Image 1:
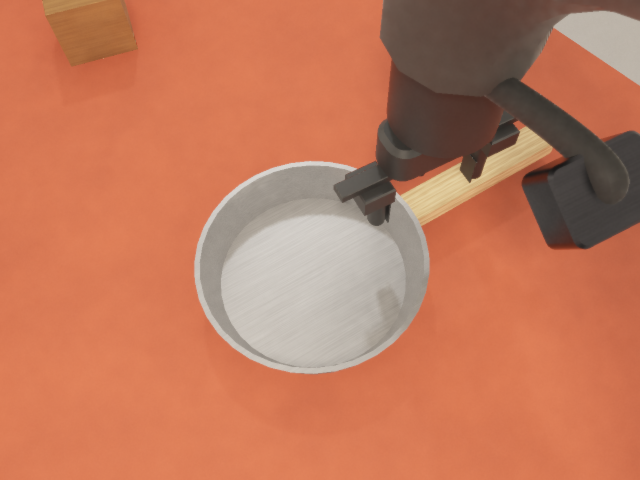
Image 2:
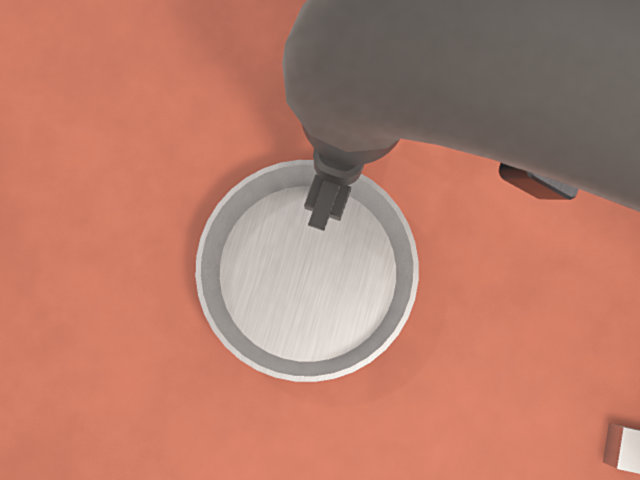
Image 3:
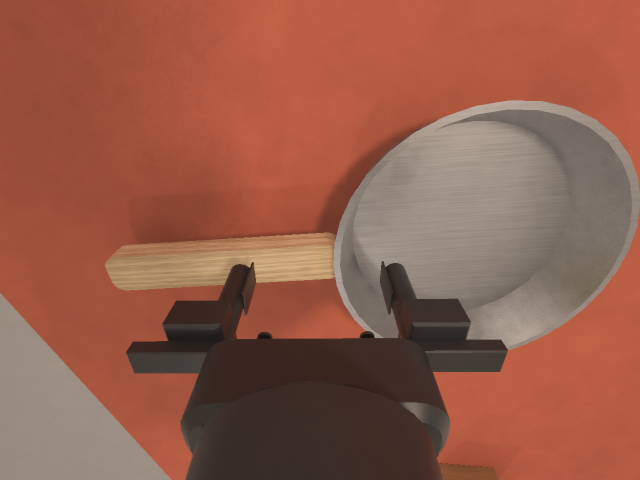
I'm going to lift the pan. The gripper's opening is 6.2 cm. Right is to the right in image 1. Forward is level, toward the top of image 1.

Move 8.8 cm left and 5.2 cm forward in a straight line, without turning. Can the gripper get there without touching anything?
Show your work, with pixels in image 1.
Path of the gripper's tip: [424, 195] to [293, 134]
Height above the table: 4.6 cm to 4.6 cm
Nothing is in the way.
Answer: Yes
